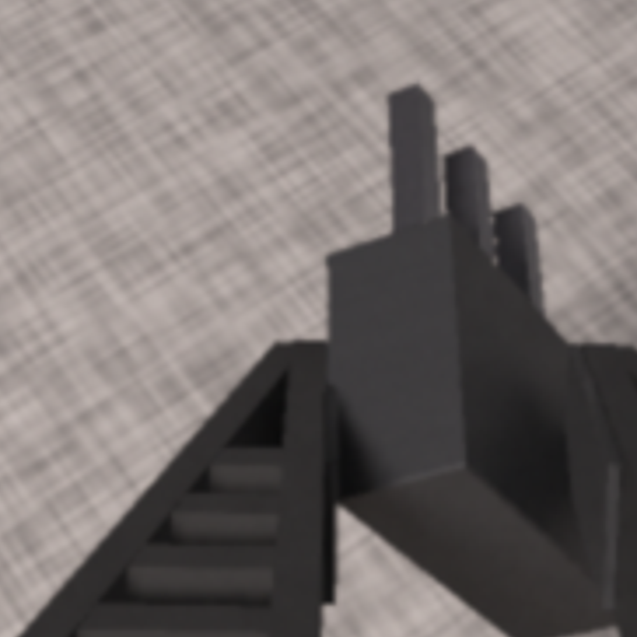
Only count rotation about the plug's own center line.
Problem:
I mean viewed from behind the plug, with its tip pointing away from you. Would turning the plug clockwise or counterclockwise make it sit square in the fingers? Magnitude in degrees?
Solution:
clockwise, 30 deg
